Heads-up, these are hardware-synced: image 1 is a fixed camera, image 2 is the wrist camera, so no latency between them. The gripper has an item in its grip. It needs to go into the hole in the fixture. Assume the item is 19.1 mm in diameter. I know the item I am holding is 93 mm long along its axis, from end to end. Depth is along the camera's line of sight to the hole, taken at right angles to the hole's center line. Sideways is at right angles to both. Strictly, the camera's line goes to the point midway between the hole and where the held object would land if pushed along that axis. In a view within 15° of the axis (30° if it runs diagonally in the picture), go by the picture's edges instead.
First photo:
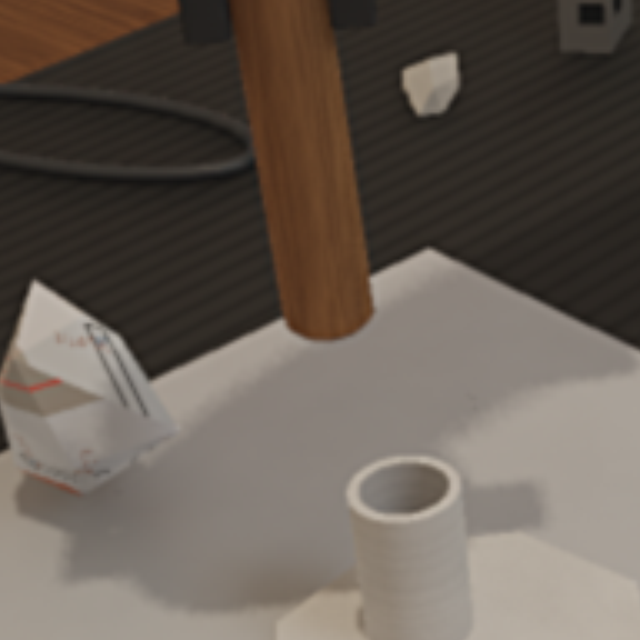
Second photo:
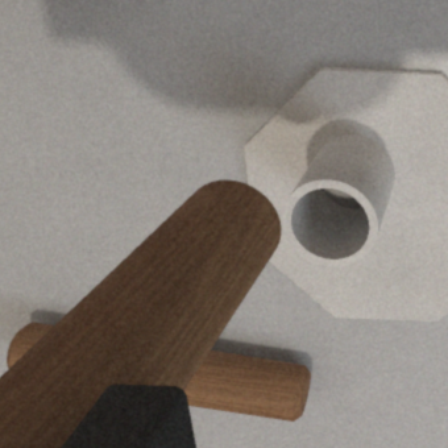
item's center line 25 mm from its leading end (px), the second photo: [188, 279]

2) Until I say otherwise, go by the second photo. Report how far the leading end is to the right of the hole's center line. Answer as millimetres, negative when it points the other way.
-18

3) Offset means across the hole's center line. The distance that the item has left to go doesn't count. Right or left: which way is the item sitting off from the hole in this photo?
left
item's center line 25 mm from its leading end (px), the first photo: [313, 218]

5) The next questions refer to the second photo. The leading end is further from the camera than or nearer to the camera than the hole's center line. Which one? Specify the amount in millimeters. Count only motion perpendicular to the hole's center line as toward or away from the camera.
7 mm nearer

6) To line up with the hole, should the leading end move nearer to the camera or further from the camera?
further
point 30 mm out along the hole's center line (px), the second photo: [303, 281]
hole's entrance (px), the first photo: [403, 488]
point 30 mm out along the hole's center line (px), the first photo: [389, 368]
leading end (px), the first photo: [330, 323]
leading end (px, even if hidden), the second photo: [237, 220]
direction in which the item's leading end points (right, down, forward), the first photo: [0.10, 0.85, 0.51]
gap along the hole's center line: 33 mm
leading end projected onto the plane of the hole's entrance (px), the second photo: [279, 165]

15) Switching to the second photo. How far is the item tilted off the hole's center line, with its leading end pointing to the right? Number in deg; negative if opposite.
1
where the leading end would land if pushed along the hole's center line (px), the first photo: [348, 453]
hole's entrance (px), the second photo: [330, 224]
